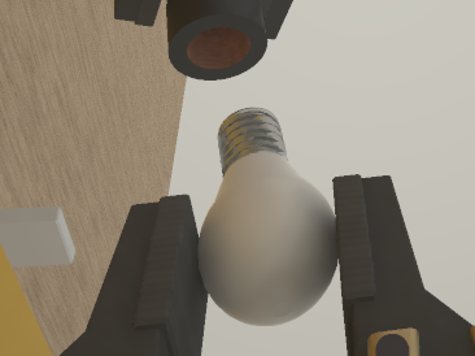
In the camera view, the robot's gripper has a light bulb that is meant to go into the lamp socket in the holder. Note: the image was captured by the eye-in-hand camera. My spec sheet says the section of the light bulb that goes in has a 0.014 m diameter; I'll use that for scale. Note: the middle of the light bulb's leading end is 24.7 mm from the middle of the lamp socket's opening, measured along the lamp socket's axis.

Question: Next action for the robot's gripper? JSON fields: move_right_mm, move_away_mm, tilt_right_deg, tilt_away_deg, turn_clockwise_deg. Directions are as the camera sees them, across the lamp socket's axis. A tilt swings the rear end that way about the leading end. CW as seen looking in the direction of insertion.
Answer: {"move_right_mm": -4.2, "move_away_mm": 0.0, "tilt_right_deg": -1, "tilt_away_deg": 12, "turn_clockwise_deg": 0}
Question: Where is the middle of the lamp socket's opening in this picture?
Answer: (218, 48)
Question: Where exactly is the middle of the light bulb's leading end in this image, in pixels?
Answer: (248, 129)
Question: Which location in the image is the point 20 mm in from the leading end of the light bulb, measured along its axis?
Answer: (261, 201)
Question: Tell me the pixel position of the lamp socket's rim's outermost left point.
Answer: (187, 54)
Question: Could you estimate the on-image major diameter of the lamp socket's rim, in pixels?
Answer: 63
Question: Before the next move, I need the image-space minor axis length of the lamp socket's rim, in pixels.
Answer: 41
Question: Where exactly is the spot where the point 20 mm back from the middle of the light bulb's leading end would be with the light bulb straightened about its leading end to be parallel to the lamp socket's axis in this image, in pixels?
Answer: (261, 214)
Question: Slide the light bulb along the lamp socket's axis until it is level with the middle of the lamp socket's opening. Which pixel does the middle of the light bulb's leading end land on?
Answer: (236, 45)
